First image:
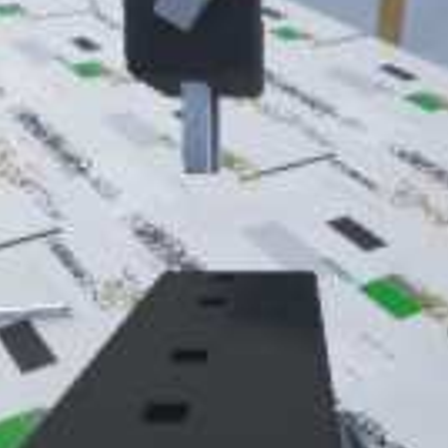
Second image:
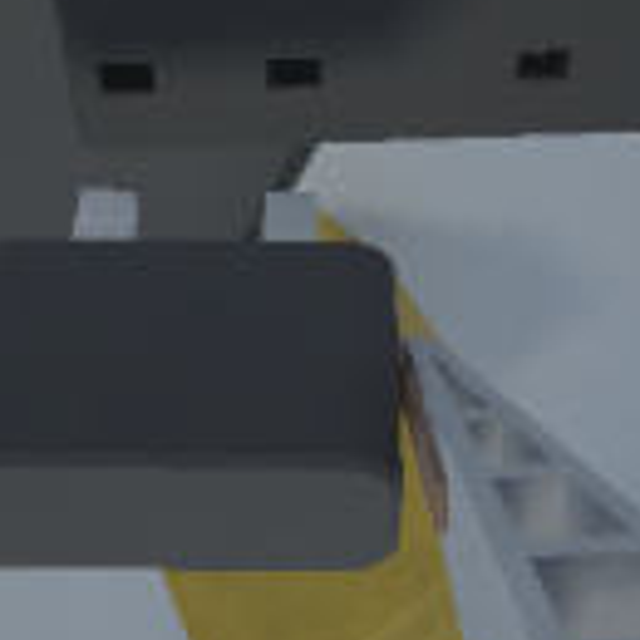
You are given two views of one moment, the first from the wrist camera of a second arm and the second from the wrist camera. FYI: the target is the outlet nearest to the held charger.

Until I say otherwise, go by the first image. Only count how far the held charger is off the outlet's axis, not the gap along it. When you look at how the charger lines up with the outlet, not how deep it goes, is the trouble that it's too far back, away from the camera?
Yes
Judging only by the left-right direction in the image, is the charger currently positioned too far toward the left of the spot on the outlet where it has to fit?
Yes
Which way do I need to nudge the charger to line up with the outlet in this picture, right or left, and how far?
Right, 2.1 mm
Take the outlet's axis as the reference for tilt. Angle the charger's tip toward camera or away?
away
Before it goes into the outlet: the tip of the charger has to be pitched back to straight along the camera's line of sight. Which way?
Away from the lens
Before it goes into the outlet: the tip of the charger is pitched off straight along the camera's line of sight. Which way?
Toward the lens
